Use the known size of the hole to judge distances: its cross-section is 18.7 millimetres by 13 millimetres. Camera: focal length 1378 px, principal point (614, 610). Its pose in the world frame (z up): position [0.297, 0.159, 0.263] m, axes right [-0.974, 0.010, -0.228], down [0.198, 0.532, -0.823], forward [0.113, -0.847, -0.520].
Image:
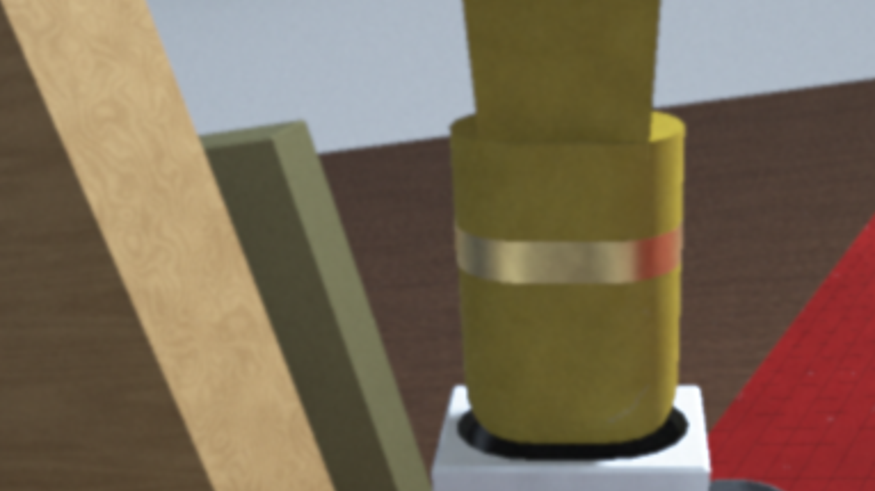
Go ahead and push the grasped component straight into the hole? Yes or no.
Yes. It's lined up and straight, so slide it straight in.

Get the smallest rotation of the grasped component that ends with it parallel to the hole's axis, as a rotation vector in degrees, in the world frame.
[0, 0, 0]

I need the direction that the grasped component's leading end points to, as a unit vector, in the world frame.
[0.23, 0.00, -0.97]

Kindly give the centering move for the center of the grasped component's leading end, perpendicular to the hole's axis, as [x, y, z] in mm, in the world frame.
[-0.1, 0.1, 0.0]

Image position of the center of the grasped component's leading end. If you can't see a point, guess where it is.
(571, 415)

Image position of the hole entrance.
(573, 424)

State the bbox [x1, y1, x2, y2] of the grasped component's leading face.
[479, 390, 663, 442]

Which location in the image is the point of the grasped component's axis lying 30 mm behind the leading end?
(565, 51)

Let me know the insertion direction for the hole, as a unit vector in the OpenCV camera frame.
[0.00, 0.85, 0.53]

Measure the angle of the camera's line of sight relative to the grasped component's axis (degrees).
66 deg

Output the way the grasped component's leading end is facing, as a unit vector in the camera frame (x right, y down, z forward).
[0.00, 0.85, 0.53]

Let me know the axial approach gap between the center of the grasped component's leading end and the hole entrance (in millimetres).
0.8 mm

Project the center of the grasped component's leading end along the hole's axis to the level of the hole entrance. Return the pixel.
(572, 423)
